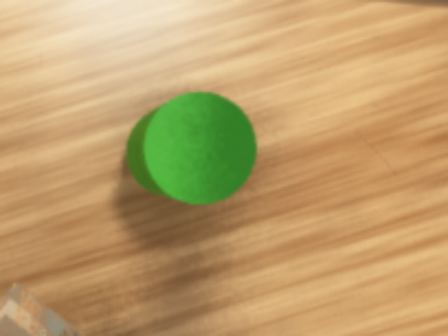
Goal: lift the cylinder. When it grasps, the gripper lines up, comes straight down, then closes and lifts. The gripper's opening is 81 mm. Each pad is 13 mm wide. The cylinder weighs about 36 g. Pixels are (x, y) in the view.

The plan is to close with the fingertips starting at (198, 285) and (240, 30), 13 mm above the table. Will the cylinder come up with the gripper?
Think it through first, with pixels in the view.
Way in: clear.
The fingers overlap it by 44 mm from their tips.
Width at the pads: 28 mm
Once gripped, the pads press on it about 15° from head-on.
Weight: about 36 g
Center of mass: (184, 150), 12 mm horizontally from the middle of where it's gripped
The pads can hold that.
Answer: Yes.
